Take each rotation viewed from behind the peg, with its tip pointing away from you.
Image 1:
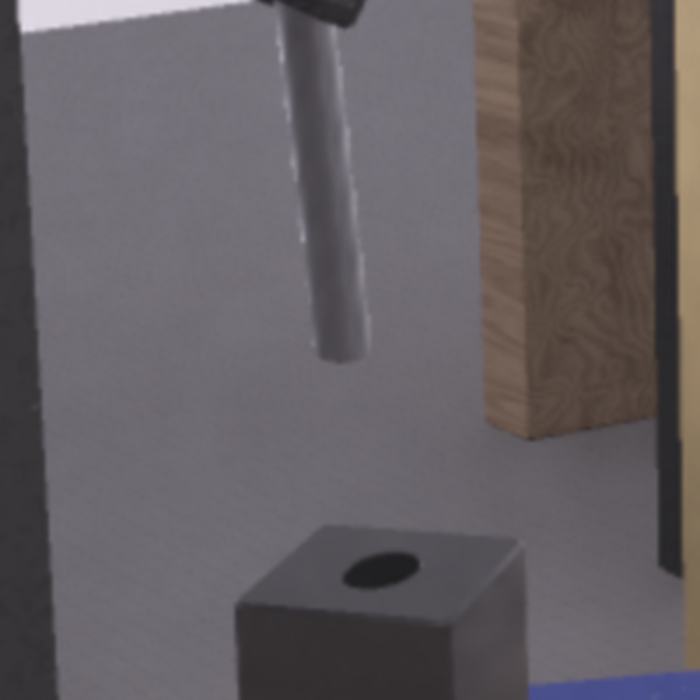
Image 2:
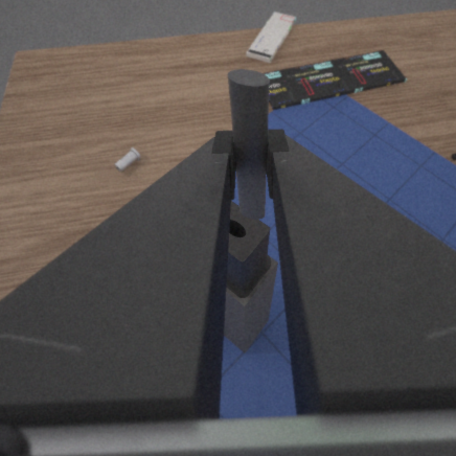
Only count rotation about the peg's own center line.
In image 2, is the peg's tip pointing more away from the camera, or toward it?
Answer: Away

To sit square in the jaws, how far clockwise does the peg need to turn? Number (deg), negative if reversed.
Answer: -16
